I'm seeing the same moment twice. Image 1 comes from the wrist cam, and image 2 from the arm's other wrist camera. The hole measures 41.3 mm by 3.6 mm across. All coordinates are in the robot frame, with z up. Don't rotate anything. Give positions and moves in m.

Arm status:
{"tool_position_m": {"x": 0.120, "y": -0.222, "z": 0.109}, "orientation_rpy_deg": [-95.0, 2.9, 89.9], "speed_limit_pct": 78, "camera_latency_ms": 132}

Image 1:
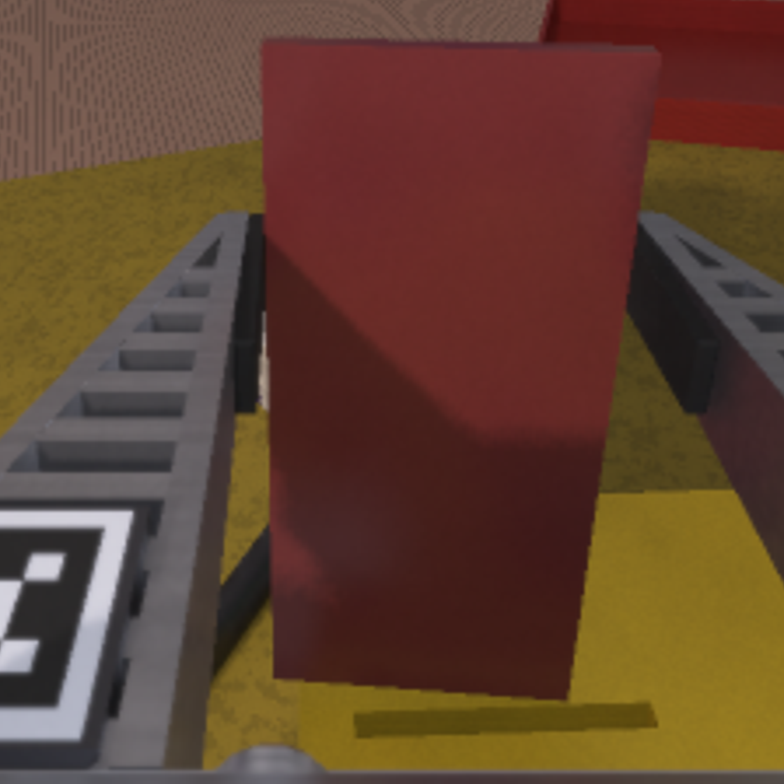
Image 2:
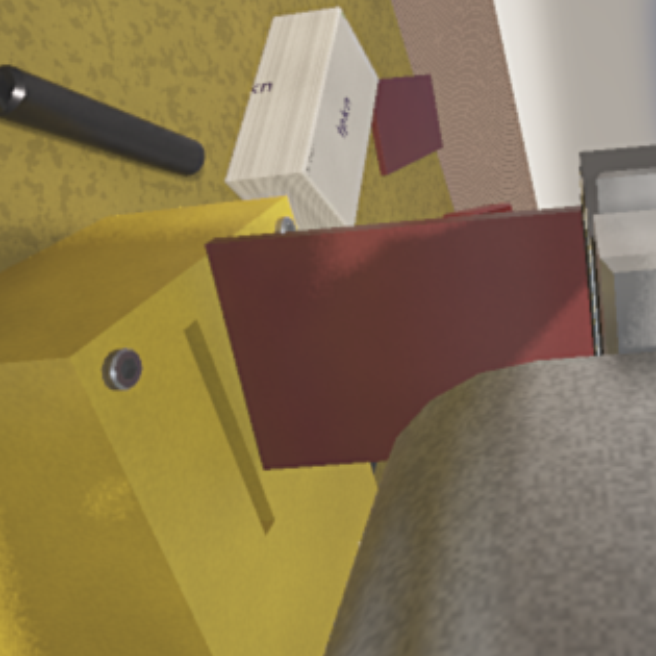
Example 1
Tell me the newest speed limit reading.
78%
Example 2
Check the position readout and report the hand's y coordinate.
-0.222 m
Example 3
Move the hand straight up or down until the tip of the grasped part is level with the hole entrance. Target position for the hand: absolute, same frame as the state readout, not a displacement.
{"x": 0.120, "y": -0.222, "z": 0.107}
